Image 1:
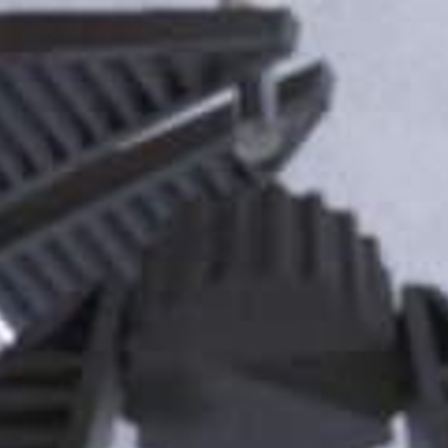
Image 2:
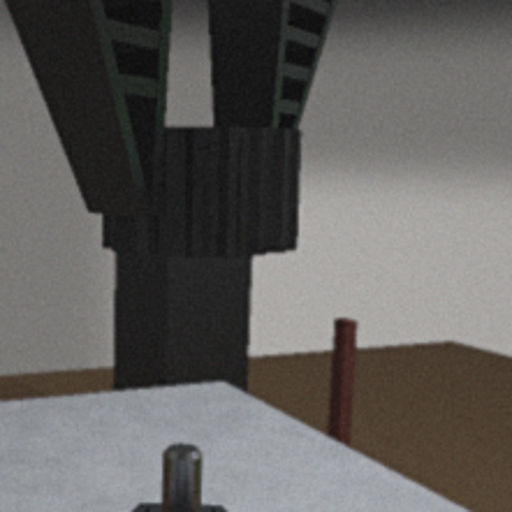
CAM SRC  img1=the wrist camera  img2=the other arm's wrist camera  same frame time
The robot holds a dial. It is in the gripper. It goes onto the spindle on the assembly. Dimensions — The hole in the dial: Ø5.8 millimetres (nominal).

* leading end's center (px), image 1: (263, 293)
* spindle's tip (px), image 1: (257, 143)
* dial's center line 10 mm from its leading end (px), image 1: (262, 361)
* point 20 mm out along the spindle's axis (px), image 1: (261, 237)
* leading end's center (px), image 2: (199, 246)
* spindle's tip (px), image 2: (182, 448)
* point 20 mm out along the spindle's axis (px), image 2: (186, 300)
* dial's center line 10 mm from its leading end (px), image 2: (200, 166)
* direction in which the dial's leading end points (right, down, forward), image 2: [0.00, 0.98, 0.18]
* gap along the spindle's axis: 27.2 mm
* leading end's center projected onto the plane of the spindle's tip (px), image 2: (193, 450)
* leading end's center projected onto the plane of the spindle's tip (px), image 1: (258, 155)
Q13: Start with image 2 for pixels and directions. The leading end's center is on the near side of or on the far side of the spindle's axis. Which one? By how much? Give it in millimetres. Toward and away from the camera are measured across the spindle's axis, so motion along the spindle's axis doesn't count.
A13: 0.8 mm to the near side
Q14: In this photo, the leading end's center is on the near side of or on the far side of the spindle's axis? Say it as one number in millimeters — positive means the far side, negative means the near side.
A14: -0.8
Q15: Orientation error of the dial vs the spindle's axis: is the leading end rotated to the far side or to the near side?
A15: far side
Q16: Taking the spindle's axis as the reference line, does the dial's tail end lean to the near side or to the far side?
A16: near side
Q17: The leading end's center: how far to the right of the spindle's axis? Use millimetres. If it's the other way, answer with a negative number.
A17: 1.4
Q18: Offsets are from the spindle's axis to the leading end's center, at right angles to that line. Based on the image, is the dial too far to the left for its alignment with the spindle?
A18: No
